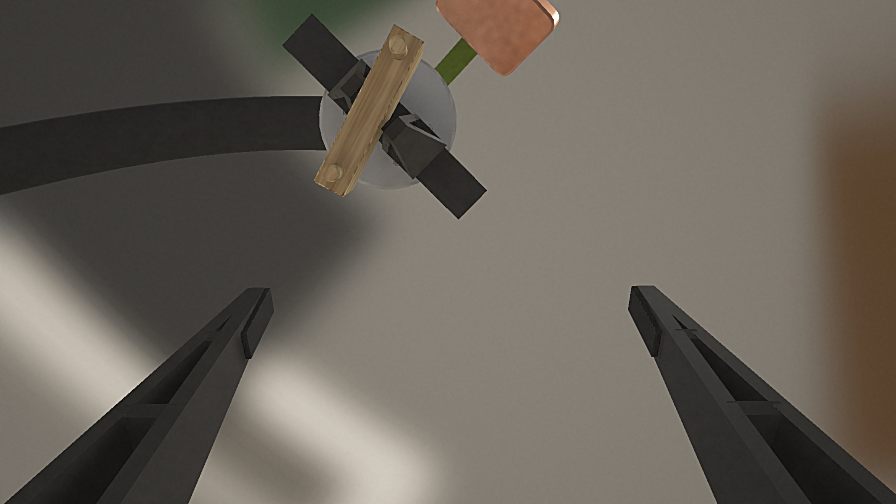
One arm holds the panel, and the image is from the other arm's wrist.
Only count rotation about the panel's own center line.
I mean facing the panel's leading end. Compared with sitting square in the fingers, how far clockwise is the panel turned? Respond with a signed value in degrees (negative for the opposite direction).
-15.9
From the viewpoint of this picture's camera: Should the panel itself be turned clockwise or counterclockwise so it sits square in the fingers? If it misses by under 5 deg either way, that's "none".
Clockwise
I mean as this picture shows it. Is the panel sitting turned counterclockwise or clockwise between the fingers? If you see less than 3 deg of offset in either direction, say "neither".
Counterclockwise
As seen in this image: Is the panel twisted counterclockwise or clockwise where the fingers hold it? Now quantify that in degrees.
15.9 deg counterclockwise
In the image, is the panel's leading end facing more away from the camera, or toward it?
Toward
